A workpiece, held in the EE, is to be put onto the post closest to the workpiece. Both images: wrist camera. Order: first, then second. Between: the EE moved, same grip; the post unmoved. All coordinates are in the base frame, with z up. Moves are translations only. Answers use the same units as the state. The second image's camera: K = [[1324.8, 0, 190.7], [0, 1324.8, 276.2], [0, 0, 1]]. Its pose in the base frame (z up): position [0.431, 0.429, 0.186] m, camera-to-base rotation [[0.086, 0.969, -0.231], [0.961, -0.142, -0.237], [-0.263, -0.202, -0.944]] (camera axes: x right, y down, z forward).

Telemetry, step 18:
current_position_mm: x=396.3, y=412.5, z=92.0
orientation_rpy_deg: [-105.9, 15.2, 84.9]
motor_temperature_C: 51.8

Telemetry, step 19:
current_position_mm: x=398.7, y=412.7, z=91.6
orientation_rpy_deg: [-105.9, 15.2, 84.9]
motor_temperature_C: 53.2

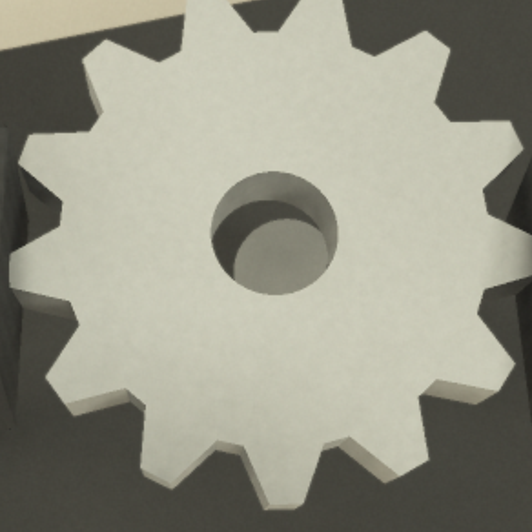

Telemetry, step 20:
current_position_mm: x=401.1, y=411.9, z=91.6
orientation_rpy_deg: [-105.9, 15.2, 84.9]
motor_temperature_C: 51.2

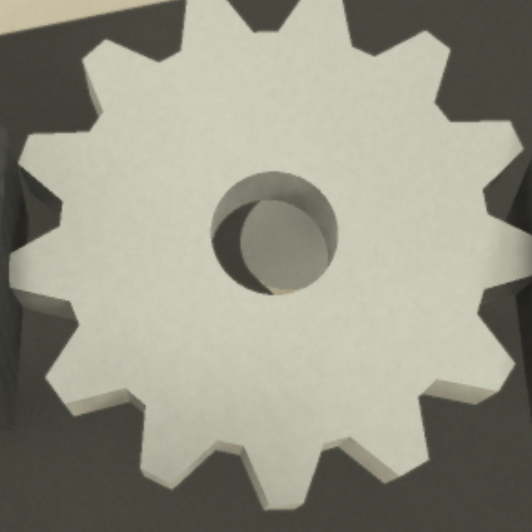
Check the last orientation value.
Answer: [-105.9, 15.2, 84.9]
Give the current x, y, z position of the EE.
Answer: x=401.1, y=411.9, z=91.6
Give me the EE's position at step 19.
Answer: x=398.7, y=412.7, z=91.6
